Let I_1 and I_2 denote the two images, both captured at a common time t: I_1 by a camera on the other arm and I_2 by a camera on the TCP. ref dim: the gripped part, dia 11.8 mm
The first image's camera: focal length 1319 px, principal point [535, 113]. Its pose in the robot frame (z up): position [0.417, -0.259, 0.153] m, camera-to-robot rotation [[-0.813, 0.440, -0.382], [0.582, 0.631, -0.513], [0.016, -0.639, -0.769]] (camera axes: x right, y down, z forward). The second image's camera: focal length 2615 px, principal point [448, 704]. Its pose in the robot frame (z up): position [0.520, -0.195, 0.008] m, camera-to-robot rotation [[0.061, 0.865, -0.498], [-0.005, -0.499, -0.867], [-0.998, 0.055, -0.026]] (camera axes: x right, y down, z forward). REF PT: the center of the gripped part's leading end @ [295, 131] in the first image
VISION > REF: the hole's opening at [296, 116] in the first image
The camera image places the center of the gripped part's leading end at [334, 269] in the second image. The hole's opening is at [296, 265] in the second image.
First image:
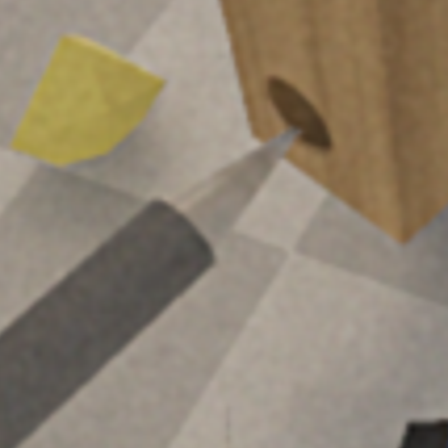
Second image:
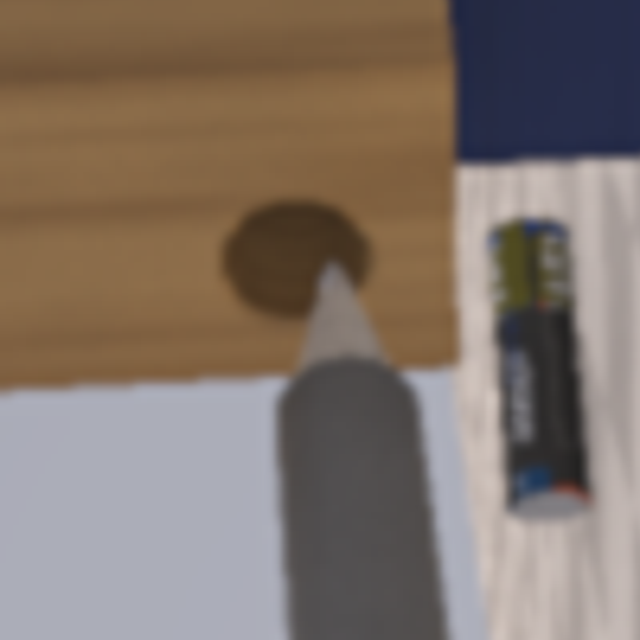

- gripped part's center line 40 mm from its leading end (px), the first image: [71, 333]
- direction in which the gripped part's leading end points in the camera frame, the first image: [0.61, -0.62, 0.49]
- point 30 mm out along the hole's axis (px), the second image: [303, 491]
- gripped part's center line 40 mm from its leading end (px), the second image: [362, 568]
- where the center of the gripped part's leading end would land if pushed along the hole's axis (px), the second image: [333, 267]
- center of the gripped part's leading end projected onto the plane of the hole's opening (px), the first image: [297, 129]
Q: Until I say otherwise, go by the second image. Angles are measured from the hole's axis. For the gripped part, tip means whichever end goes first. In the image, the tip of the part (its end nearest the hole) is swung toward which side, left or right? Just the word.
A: left
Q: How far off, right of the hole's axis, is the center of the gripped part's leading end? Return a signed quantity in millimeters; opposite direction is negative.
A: 3.2
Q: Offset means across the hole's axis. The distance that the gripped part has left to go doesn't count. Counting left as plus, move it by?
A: 3.2 mm
